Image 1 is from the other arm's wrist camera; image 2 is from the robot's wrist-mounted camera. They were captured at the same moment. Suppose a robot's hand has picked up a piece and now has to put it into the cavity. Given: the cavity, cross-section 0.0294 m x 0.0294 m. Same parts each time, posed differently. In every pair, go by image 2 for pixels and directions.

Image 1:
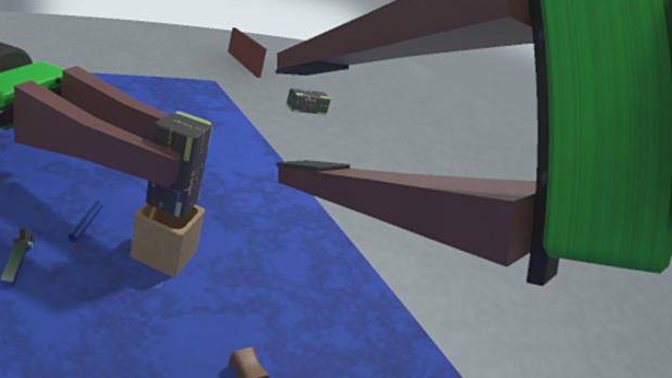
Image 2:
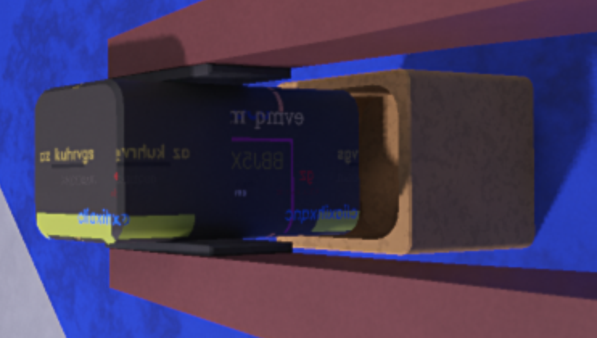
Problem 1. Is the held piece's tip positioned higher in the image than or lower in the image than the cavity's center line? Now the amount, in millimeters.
0 mm
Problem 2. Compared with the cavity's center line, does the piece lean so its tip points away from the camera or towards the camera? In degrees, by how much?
0°
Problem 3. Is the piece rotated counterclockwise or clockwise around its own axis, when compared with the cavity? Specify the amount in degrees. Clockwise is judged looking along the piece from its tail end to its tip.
0°
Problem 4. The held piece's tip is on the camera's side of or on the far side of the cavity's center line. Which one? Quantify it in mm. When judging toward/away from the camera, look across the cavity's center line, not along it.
0 mm
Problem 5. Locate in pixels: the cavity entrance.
(336,163)

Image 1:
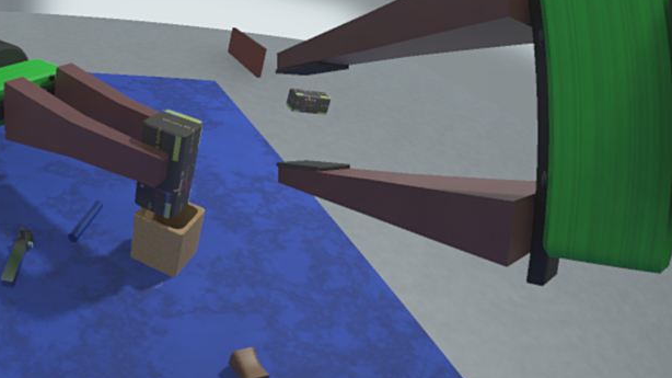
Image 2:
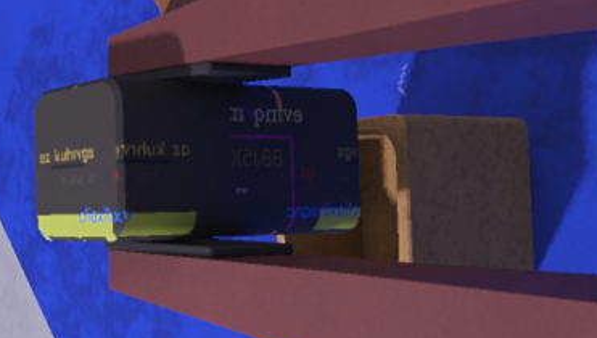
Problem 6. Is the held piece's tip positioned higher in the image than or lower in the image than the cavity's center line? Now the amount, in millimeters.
9 mm higher
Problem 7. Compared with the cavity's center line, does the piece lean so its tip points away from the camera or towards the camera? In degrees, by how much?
0°
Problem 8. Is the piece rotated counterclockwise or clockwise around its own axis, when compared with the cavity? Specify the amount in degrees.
0°
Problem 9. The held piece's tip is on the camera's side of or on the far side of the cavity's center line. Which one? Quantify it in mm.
3 mm to the camera's side
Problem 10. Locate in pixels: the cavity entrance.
(336,206)

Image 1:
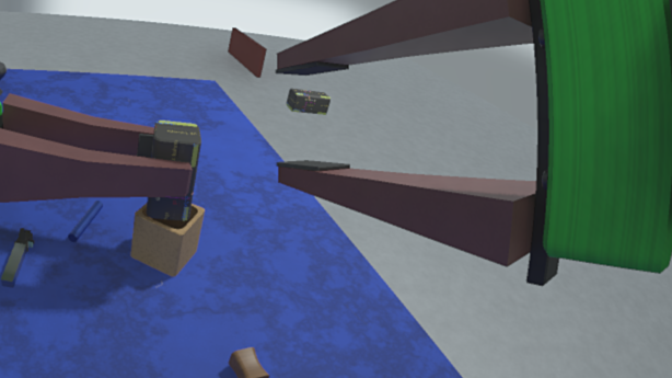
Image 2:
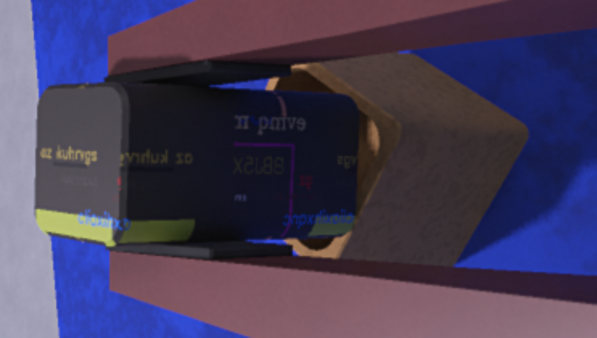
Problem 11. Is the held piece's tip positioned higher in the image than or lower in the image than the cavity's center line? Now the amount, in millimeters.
1 mm lower
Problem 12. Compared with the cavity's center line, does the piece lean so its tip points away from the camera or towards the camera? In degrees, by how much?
1° away
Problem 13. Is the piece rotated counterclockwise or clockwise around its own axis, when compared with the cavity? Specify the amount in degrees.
30° counterclockwise
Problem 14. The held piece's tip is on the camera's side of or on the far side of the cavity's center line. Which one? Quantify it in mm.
2 mm to the camera's side
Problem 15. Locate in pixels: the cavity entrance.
(304,158)

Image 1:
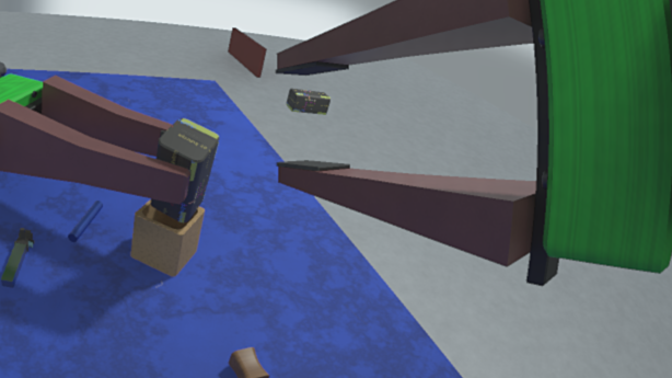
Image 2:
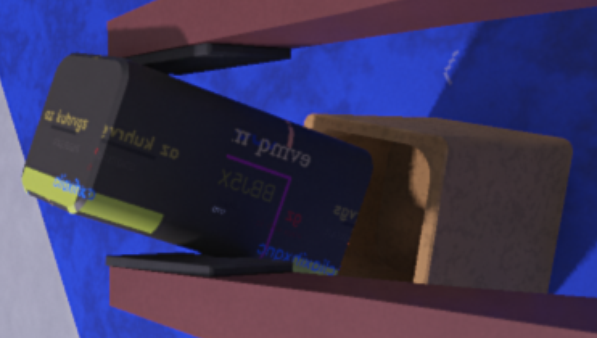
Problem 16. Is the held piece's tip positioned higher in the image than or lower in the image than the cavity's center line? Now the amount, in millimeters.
1 mm higher
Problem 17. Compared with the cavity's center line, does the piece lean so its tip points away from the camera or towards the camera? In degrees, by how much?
4° towards
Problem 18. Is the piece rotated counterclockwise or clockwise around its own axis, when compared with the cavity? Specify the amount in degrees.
1° counterclockwise
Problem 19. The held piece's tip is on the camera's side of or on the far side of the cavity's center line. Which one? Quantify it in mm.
3 mm to the far side
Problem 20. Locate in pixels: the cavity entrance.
(357,212)

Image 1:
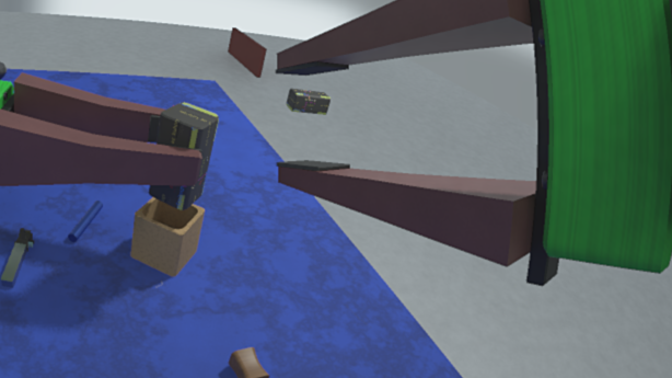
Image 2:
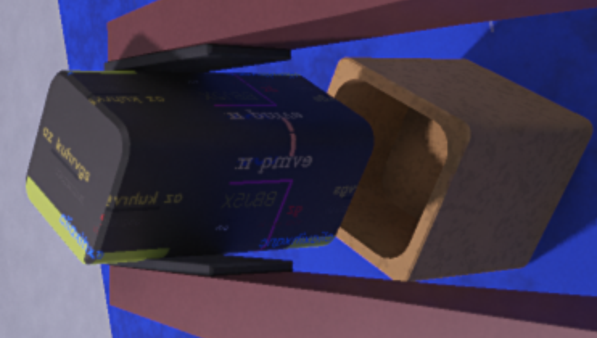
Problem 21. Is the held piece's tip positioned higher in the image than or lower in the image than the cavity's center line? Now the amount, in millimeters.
2 mm higher
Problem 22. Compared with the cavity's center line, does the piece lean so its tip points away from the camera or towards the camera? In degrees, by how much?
1° towards
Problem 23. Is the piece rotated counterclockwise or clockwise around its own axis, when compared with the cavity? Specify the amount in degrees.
2° clockwise
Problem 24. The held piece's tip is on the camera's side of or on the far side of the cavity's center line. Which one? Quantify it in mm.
1 mm to the far side
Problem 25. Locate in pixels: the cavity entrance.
(370,167)

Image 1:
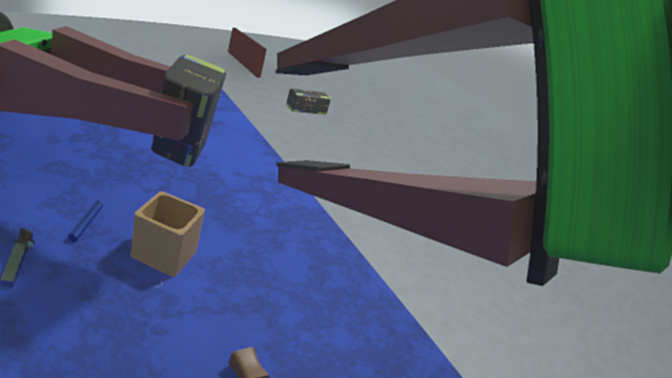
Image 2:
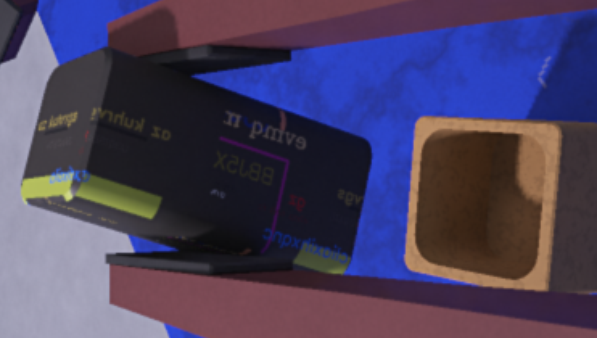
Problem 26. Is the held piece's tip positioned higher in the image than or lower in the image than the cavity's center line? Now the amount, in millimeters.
1 mm lower
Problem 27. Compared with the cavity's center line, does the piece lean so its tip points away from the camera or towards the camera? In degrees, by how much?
8° towards
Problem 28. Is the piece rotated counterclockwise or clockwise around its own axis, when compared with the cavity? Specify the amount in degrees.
7° counterclockwise
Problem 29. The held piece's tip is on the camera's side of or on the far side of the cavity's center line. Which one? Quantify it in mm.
2 mm to the camera's side
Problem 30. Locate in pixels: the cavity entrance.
(476,201)
